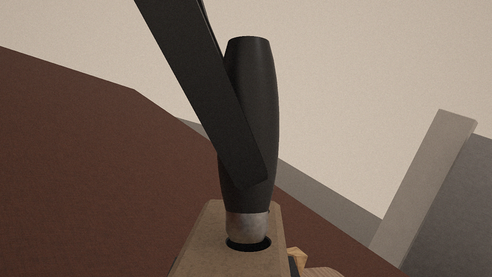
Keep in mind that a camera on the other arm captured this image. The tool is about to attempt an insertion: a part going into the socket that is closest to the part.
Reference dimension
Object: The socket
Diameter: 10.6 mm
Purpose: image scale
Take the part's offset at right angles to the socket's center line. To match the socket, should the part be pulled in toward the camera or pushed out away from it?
Pushed out

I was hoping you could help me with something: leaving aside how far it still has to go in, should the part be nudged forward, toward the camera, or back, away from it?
back

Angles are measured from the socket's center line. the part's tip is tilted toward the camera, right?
yes
